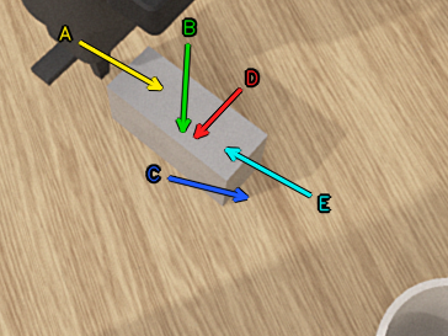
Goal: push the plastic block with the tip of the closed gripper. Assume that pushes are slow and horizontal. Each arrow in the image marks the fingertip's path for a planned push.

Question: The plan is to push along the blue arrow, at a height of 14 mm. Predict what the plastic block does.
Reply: It slides, and turns counterclockwise by about 15° (seen from above).

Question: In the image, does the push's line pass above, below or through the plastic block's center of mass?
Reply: Below it
